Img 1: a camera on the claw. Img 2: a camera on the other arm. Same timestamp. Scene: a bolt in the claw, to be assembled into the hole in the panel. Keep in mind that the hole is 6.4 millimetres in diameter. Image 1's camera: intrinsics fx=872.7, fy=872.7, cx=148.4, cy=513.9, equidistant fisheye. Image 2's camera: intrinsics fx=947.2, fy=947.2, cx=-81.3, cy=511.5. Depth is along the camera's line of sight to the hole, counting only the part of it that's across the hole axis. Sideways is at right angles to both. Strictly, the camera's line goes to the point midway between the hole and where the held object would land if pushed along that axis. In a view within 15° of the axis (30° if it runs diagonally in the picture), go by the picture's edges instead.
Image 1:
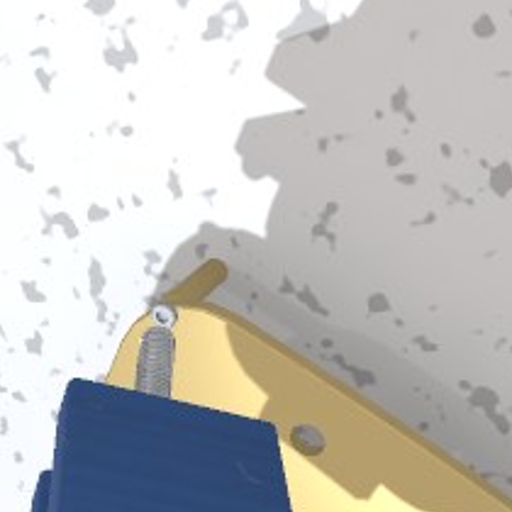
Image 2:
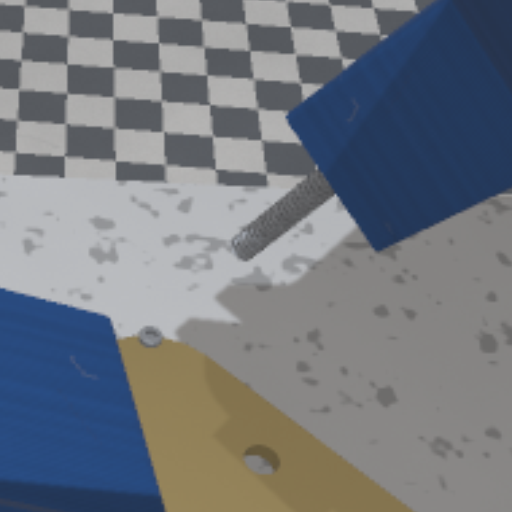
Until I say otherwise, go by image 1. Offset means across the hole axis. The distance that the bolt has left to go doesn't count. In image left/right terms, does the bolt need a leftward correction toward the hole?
No
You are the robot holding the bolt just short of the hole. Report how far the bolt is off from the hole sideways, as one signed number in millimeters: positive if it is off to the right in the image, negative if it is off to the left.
-28 mm
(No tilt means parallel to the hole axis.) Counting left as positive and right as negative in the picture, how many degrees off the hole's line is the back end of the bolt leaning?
-22°
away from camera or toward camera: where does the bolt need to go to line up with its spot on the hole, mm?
away from camera, 12 mm
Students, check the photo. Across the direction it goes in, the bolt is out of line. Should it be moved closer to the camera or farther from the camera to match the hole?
Farther
